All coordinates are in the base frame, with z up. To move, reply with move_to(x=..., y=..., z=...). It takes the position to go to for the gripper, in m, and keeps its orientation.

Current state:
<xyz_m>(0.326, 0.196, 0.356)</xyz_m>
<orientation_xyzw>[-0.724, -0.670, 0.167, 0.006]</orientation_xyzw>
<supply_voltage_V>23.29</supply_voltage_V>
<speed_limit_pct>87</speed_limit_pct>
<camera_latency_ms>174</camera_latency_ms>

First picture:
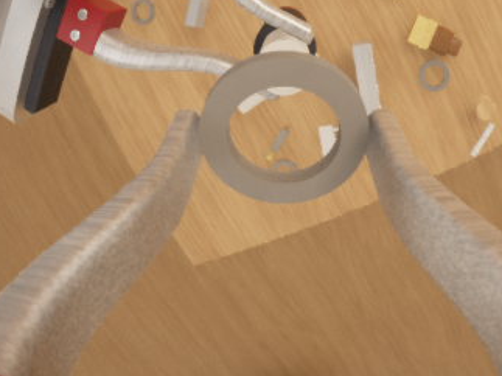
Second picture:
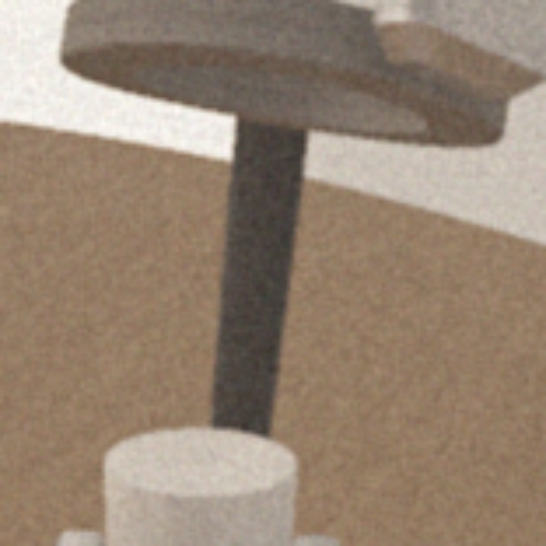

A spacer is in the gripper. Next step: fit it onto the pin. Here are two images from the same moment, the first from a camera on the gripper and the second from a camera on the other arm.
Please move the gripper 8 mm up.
move_to(x=0.326, y=0.196, z=0.364)

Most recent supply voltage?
23.29 V
